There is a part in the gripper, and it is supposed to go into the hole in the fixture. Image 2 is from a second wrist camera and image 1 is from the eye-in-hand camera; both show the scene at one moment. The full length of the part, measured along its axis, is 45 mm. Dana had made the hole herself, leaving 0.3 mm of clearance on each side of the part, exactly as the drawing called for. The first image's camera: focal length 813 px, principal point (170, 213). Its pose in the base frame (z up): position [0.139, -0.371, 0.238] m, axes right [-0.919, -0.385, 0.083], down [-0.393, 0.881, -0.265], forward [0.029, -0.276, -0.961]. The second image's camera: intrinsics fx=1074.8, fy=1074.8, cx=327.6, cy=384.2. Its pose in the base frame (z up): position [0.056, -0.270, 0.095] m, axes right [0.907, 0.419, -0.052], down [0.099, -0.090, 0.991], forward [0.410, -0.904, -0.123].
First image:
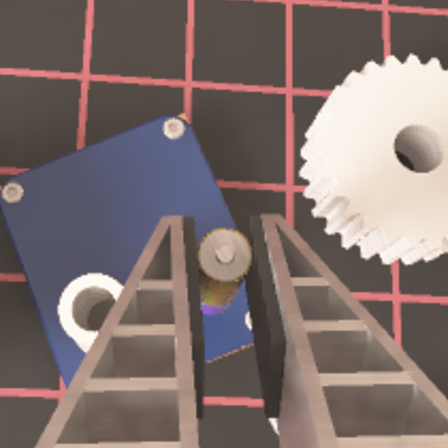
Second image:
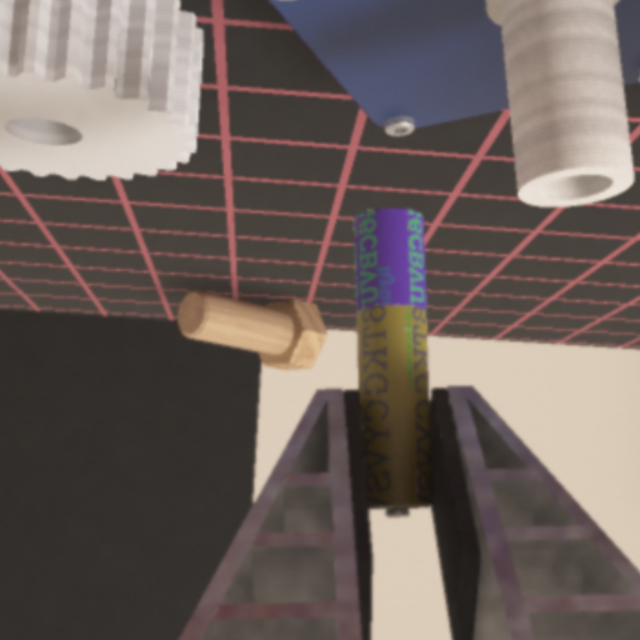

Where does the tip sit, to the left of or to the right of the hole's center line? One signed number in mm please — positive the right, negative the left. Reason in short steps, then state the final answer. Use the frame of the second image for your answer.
Tip at (388, 216), hole at (575, 187)
Gap along the axis ≈ 1.8 mm
Pushed straight in, it lands at (387, 205)
Its miss has a component of 188.9 px to the left
Scale that way ≈ 6.72 px/mm
Offset = 188.9 / 6.72 = 28.1 mm
Answer: -28.1
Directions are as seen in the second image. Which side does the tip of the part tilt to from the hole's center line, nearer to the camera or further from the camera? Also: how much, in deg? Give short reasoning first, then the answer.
If it were straight, the part would be seen about 72° from end-on
It's seen about 73° from end-on
Its tail end leans 73 - 72 = 1° further from the camera, so its tip points nearer to the camera
Answer: Nearer, 1°
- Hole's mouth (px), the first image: (94, 309)
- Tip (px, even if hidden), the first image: (211, 292)
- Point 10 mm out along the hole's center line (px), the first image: (88, 304)
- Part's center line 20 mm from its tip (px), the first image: (216, 278)
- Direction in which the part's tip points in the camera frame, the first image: [-0.01, 0.25, 0.97]
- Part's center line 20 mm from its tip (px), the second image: (392, 346)
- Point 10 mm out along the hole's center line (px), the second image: (582, 252)
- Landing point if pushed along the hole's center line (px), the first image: (211, 293)
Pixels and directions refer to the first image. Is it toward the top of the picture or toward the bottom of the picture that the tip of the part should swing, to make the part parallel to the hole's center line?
Up
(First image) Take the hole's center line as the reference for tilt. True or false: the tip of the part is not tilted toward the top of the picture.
True
